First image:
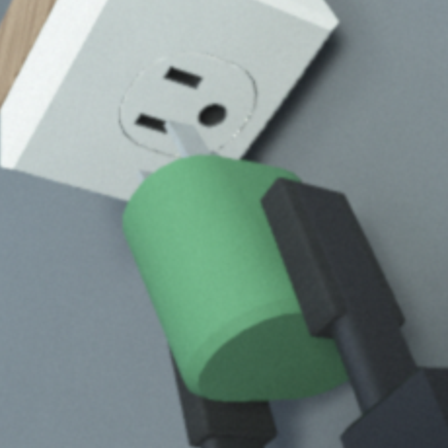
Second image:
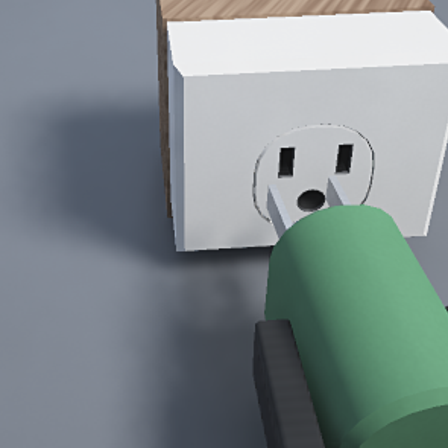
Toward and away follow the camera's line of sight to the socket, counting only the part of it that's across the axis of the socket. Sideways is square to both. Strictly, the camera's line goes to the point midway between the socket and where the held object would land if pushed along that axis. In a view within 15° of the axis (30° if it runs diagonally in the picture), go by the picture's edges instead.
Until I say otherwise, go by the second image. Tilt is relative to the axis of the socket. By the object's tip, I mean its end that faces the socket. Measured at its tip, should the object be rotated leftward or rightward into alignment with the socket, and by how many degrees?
Rightward, 4°
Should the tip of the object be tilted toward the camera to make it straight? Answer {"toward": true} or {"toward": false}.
{"toward": false}
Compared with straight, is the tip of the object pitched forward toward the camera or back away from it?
The tip is pitched forward toward the camera.
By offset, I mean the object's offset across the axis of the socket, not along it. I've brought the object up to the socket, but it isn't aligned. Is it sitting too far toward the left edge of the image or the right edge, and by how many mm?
The left edge, 5.1 mm
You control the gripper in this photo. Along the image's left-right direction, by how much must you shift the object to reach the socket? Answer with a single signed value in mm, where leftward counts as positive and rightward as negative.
-5.1 mm
